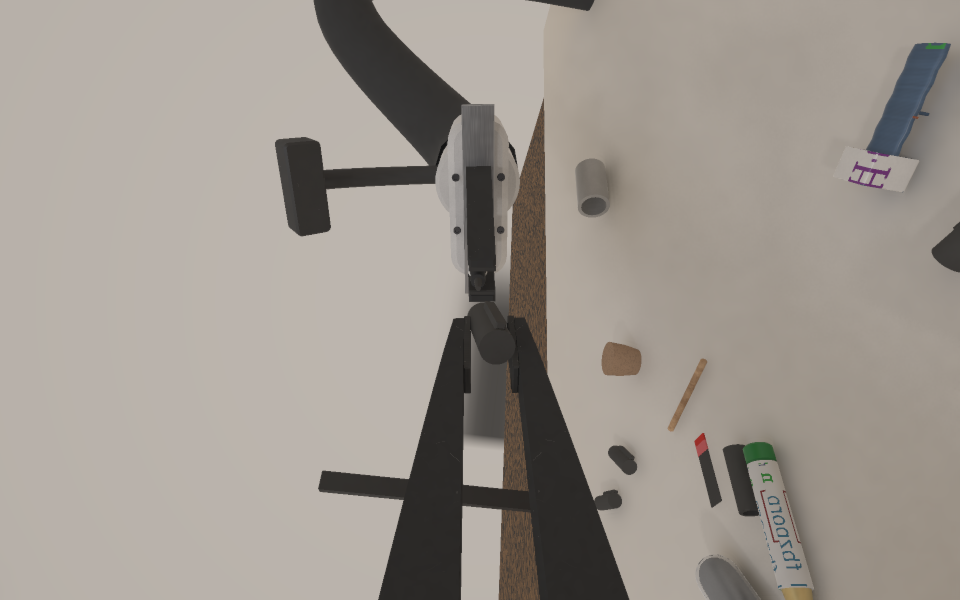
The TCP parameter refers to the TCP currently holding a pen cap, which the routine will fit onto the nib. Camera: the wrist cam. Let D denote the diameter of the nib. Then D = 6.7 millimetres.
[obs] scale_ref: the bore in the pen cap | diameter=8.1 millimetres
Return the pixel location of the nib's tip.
[478, 288]
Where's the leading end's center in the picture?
[482, 317]
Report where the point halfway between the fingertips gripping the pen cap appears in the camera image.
[488, 327]
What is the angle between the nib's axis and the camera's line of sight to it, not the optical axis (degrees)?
24°
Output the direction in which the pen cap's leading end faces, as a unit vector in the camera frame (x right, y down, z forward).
[-0.14, -0.27, 0.95]
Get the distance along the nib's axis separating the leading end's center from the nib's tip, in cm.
1.82 cm
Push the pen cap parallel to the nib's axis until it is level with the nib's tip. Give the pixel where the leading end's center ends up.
[481, 296]
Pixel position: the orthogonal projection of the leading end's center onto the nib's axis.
[478, 308]
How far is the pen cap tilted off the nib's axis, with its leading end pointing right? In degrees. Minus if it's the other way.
-8
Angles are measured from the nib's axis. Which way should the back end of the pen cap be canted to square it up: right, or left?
It should be canted left.
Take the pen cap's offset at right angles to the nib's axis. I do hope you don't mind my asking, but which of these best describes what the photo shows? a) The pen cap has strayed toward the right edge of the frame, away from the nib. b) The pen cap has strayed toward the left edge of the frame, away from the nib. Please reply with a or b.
a
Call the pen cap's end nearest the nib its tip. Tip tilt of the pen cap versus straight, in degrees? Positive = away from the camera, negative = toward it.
+9°
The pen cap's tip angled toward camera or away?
away
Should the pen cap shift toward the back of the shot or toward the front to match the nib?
Toward the front
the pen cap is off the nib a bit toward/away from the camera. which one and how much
away, 3.6 mm
